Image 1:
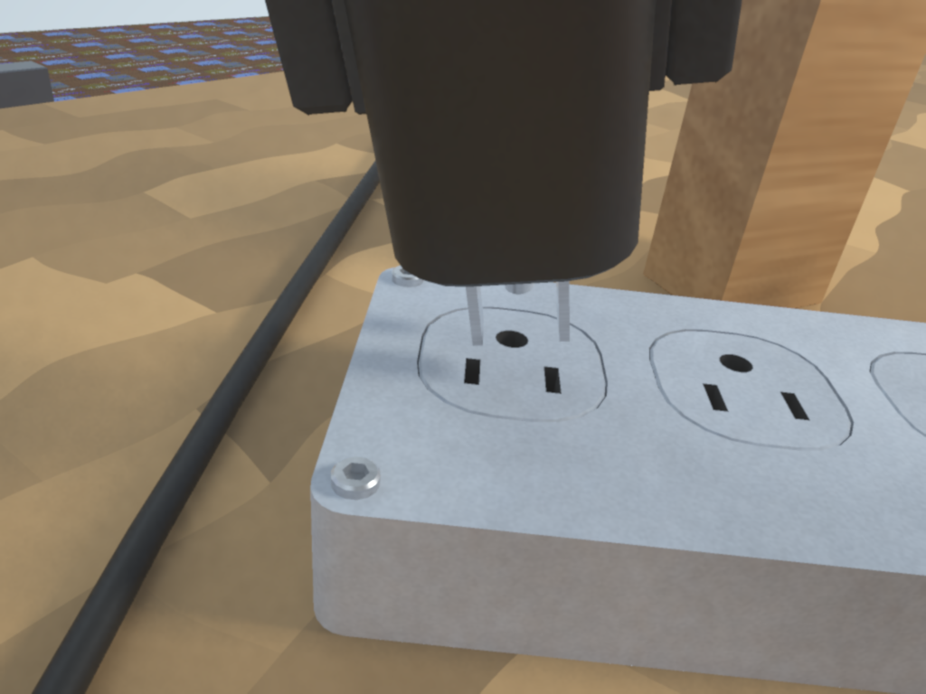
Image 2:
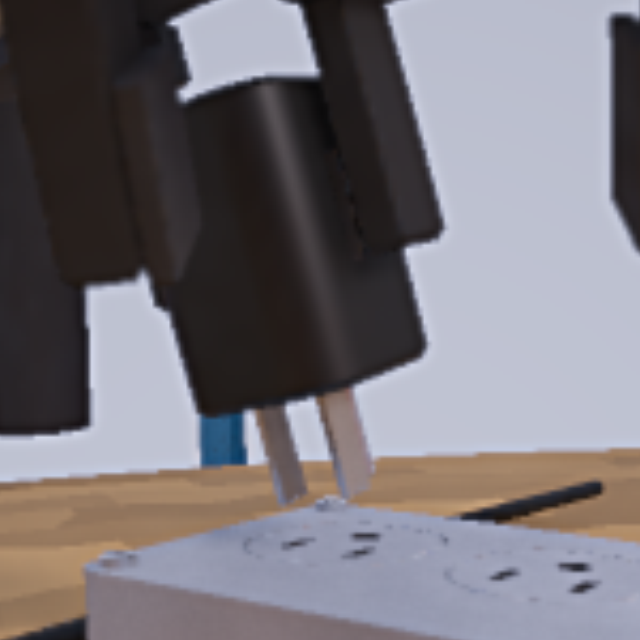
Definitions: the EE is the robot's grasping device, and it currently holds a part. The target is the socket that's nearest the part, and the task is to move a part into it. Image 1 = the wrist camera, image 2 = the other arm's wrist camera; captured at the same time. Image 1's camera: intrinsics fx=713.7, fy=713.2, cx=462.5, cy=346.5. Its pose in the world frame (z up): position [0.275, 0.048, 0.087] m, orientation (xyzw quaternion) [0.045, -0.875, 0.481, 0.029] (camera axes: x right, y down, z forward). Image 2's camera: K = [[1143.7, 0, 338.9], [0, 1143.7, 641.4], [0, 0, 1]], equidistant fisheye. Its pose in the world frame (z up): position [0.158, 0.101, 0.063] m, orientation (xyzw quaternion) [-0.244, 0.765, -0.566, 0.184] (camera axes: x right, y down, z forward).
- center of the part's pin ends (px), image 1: (520, 310)
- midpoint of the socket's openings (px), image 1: (512, 357)
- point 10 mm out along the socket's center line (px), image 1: (520, 304)
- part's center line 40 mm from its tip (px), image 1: (503, 48)
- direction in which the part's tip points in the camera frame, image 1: [0.10, 0.74, 0.66]
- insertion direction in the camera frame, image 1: [-0.09, 0.84, 0.54]
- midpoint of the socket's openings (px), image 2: (345, 542)
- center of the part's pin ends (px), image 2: (342, 487)
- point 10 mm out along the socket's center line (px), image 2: (345, 483)
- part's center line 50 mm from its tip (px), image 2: (262, 189)
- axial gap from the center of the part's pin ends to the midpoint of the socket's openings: 9 mm
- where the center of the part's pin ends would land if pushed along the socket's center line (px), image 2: (342, 543)
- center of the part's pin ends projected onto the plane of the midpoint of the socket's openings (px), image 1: (512, 360)
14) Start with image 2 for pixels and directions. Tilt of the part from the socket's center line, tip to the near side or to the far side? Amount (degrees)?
far side, 1.7°
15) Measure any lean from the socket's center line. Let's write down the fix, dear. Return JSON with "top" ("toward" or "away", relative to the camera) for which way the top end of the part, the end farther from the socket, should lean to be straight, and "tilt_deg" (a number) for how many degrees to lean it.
{"top": "away", "tilt_deg": 1.7}
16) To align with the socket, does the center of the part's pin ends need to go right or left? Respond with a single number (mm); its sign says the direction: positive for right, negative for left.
0
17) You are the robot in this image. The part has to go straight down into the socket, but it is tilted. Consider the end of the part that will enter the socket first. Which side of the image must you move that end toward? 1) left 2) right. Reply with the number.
1
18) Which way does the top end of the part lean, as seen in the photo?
Left
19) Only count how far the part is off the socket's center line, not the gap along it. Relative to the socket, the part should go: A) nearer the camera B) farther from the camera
B
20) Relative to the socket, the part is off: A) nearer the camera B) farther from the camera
A
